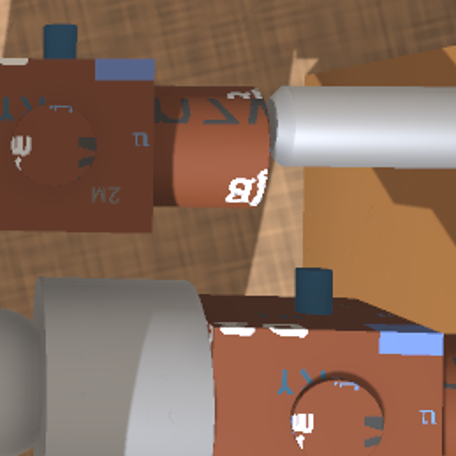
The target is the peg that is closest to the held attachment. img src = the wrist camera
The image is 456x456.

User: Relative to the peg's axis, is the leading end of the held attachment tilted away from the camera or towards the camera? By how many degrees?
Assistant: 0.0°
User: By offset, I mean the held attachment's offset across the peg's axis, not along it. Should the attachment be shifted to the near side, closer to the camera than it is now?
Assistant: Yes
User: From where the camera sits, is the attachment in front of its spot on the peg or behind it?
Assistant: behind
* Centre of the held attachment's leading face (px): (252, 147)
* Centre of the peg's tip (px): (269, 125)
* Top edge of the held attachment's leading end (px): (253, 86)
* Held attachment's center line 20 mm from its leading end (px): (124, 145)
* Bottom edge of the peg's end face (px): (268, 153)
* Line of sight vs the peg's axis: 73.7°
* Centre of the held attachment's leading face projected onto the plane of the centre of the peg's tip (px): (264, 147)
